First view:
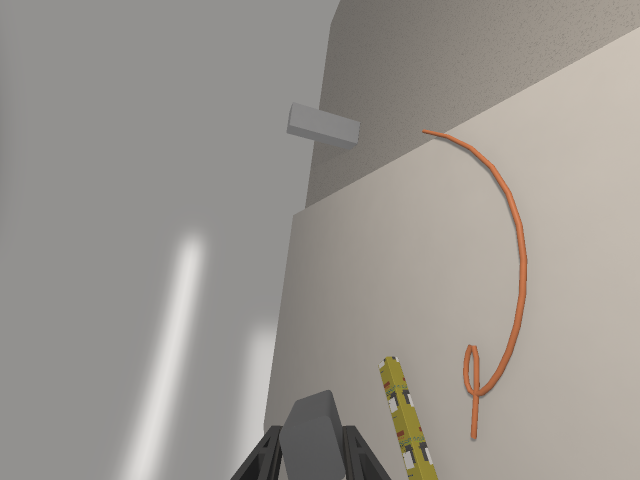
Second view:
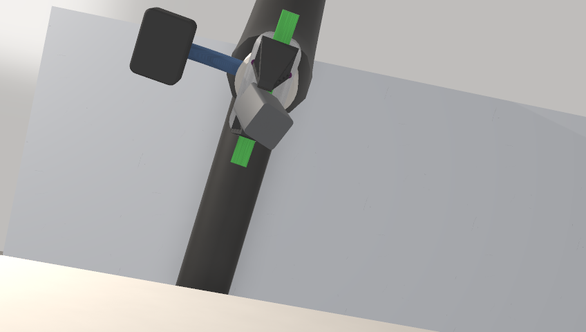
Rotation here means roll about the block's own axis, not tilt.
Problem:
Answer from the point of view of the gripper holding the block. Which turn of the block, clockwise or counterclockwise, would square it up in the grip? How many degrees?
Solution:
Clockwise, 18°

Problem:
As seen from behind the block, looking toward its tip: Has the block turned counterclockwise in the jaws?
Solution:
Yes

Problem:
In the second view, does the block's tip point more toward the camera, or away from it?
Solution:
Toward

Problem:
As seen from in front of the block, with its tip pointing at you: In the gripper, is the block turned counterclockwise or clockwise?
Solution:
Clockwise

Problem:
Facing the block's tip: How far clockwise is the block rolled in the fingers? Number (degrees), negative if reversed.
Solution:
18
